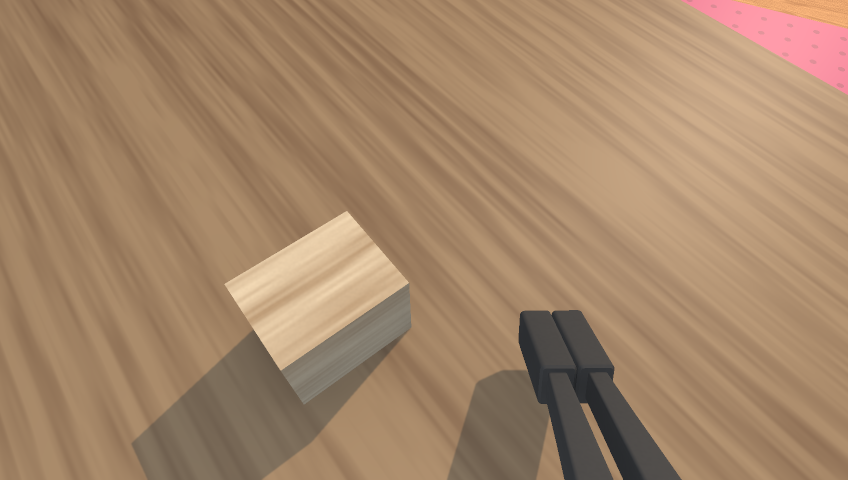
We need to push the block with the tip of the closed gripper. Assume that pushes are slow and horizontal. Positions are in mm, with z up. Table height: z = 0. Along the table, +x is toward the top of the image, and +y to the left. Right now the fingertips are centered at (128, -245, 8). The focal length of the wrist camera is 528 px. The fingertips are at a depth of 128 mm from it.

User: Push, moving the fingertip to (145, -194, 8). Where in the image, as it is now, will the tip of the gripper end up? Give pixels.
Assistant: (346, 265)

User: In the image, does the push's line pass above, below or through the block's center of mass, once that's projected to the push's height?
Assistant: Above it

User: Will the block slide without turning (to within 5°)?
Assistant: No.

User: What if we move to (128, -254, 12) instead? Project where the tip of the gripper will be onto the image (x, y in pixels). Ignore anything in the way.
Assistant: (590, 320)
